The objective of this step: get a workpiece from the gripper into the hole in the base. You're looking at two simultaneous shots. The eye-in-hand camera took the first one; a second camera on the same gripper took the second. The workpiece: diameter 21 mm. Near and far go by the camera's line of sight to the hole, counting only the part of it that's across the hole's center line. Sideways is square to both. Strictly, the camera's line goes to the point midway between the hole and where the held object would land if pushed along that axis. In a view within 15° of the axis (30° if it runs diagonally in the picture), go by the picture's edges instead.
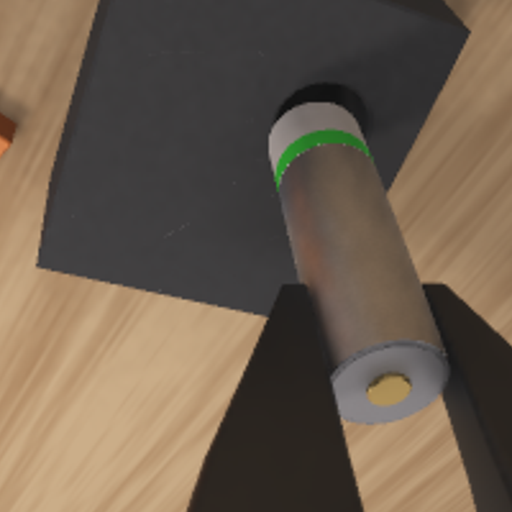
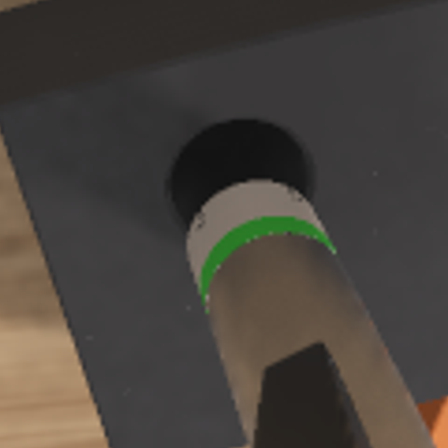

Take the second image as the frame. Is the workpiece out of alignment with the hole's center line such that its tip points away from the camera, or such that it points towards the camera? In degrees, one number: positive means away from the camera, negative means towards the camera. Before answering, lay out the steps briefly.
If it were straight, the workpiece would be seen about 33° from end-on
It's seen about 32° from end-on
Its tail end leans 33 - 32 = 1° towards the camera, so its tip points away from the camera
So: 1
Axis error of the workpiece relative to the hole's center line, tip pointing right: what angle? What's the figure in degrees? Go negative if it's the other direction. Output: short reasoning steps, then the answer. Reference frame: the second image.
Tip at [253, 240]
20 mm back along its center line: [282, 309]
If it were straight, that would be at [277, 313]
The difference has a component of 6.2 px right
At about 7.03 px/mm, that's 6.2 / 7.03 = 0.9 mm
Its tail end leans asin(0.9 / 20) = 3° that way, so its tip points left
So: -3
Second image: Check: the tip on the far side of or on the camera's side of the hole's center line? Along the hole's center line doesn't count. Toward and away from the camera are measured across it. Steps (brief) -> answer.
The second image: tip at [253, 240], hole at [240, 185]
The first image: tip at [314, 141], hole at [323, 127]
Let g be the gap along the axis, d the offset away from the second image's camera, and s the offset to the right in the second image
s ≈ -1.0 mm
In the second image it looks 8.6 mm out along the axis: 0.5 g + 0.86 d = 8.6
In the first image it looks 2.2 mm out along the axis: 0.53 g - 0.5 d + 0.69 s = 2.2
Solving: g = 9.6 mm, d = 4.4 mm
So: far side
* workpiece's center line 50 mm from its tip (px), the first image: [363, 298]
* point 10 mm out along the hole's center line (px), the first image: [331, 149]
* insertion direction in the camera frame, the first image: [0.00, -0.63, 0.77]
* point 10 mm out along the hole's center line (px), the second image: [251, 216]
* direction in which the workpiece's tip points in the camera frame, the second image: [-0.04, -0.59, 0.81]
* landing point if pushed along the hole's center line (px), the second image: [242, 209]
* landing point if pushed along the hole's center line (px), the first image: [306, 120]
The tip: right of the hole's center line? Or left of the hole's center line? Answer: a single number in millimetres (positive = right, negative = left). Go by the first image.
-3.0
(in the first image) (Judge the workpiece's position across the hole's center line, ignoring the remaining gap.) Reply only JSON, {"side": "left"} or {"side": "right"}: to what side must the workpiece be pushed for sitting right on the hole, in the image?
{"side": "right"}
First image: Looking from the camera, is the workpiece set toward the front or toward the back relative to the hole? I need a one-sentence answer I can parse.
It is set toward the front.
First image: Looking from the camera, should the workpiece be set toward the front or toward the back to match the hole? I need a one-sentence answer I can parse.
It should be set toward the back.
